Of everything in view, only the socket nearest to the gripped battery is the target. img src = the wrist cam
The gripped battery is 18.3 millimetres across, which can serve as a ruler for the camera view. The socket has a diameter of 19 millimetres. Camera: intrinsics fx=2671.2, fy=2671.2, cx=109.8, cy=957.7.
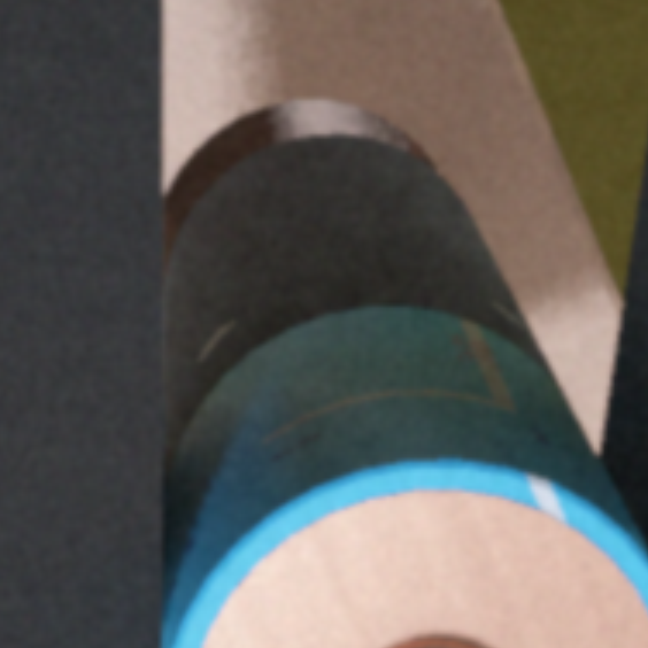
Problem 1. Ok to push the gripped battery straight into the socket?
No. Move the gripped battery 0.5 mm to the left and 0.6 mm toward the bottom of the picture. Then push it straight in.

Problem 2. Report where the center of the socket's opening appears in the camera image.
(306, 262)

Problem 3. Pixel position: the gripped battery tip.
(326, 300)

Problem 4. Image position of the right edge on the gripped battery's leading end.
(490, 301)

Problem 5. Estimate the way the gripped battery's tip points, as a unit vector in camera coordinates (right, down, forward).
[0.02, -0.44, 0.90]

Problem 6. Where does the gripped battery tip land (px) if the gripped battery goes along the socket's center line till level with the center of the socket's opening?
(315, 251)

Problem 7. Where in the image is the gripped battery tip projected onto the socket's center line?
(317, 311)
